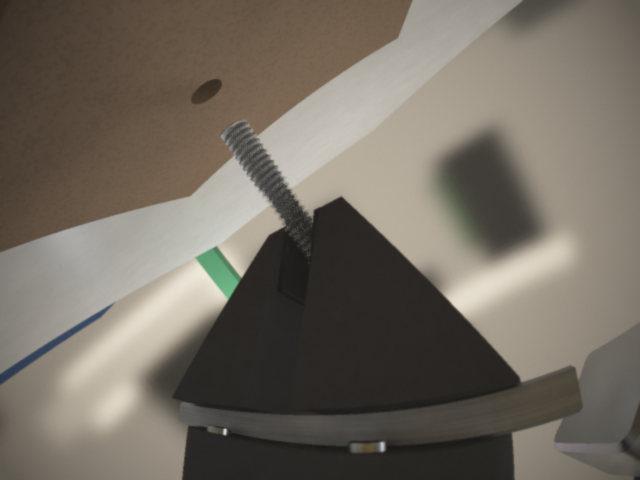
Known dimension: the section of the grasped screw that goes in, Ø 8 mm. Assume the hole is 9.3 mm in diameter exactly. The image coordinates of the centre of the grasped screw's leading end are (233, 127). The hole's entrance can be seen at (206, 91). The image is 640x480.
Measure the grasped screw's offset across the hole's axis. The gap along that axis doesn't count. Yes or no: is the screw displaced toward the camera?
No
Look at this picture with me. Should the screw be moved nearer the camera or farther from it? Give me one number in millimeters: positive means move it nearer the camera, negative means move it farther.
+1.2 mm
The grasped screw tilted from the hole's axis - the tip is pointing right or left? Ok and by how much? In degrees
2.1° right
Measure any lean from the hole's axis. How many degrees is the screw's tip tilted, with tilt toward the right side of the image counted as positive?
2.1°
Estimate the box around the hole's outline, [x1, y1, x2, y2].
[191, 78, 222, 104]
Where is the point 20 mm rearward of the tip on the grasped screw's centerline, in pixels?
(277, 192)
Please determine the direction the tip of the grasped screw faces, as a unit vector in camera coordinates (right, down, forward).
[-0.56, -0.81, -0.17]
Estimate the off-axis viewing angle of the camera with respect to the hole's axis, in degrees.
61.0
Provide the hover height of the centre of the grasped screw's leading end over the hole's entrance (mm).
12.4
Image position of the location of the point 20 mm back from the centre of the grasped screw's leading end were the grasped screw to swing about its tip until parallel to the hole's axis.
(279, 190)
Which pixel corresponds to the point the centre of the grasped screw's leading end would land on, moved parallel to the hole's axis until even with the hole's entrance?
(207, 93)
